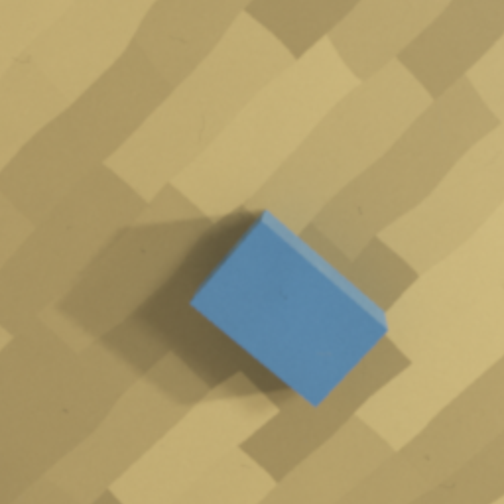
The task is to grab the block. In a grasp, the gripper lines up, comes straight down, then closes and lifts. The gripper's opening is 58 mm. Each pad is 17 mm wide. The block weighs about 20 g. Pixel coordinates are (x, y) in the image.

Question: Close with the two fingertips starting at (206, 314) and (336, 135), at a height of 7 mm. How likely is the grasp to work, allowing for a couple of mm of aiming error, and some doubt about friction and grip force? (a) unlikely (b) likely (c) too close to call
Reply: b
